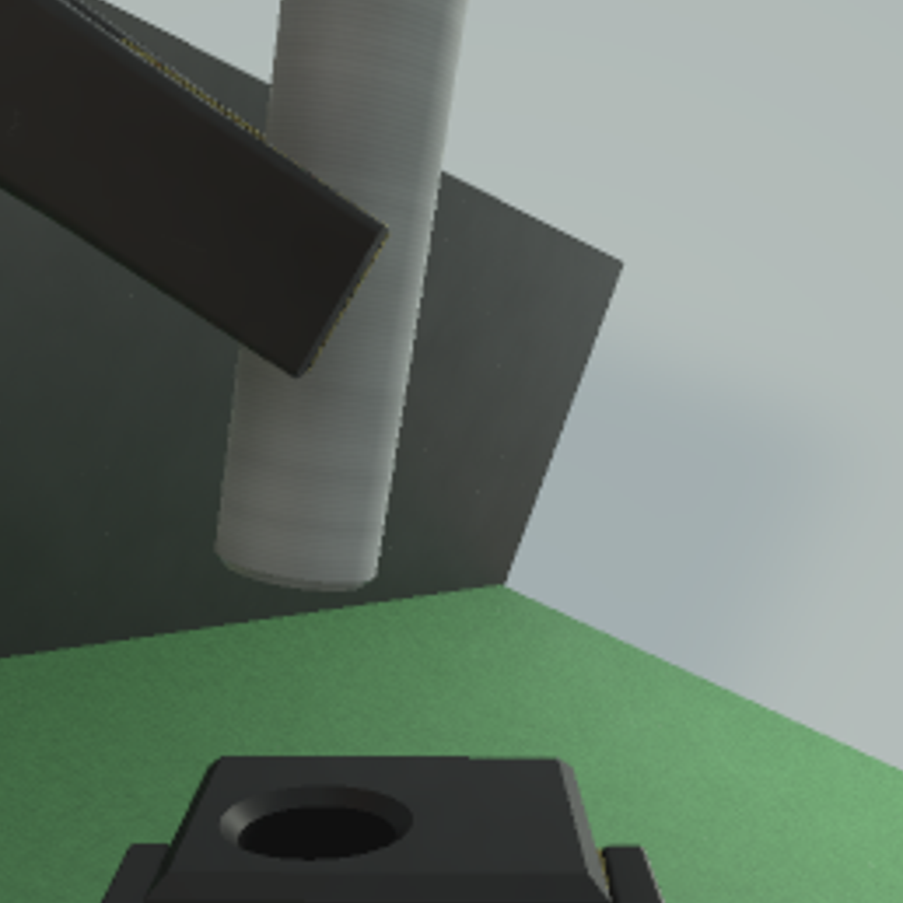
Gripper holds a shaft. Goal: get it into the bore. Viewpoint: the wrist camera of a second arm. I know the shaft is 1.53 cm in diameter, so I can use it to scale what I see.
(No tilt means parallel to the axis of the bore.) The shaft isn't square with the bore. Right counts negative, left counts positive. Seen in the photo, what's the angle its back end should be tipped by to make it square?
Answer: 10°
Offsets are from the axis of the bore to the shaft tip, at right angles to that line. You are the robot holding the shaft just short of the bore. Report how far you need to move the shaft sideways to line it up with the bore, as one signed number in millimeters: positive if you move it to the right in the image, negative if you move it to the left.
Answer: +1.5 mm
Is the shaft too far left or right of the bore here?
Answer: left
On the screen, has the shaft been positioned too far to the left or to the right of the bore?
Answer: It has been positioned too far to the left.
